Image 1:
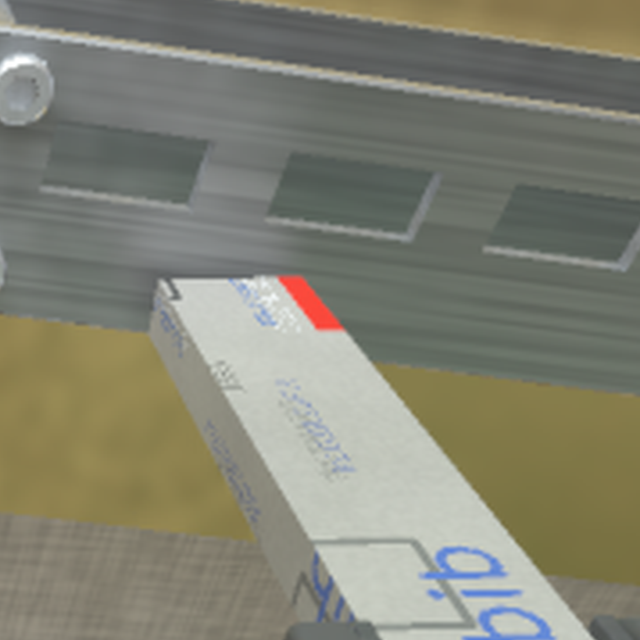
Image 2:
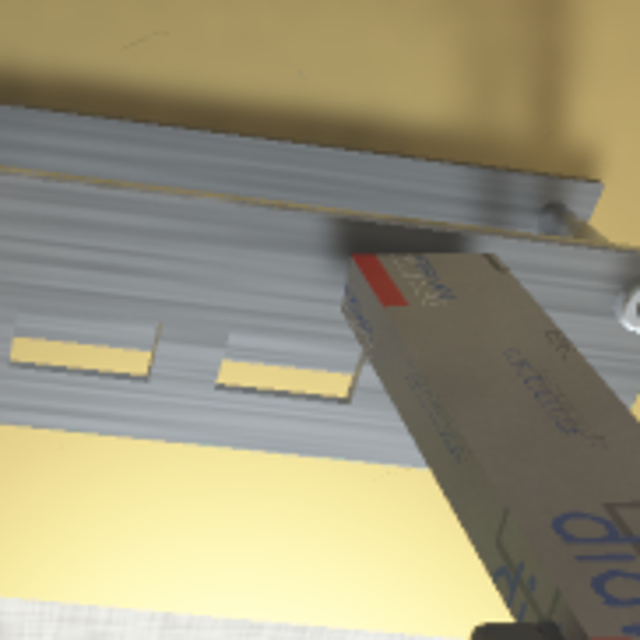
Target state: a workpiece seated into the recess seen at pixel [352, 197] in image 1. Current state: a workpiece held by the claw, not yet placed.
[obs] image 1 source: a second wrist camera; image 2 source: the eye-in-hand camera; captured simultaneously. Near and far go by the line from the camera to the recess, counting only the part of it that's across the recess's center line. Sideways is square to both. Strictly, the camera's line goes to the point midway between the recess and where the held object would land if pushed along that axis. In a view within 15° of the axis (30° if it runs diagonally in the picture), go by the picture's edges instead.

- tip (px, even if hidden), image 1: (221, 303)
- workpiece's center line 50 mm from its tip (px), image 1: (378, 541)
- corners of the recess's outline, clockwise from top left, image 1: (291, 151), (444, 173), (411, 241), (263, 221)
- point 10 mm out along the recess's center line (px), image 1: (383, 233)
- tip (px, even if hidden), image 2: (414, 279)
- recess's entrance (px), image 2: (291, 368)
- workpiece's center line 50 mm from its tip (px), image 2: (574, 507)
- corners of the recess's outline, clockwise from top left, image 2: (230, 330), (369, 346), (349, 404), (214, 389)
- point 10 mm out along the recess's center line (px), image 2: (310, 404)
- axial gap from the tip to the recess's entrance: 1.6 mm
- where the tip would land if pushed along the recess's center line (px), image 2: (410, 274)
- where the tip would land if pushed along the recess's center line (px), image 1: (218, 297)
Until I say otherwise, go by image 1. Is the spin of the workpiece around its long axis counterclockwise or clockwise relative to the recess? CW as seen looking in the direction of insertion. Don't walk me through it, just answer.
counterclockwise
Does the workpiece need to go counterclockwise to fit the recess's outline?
No
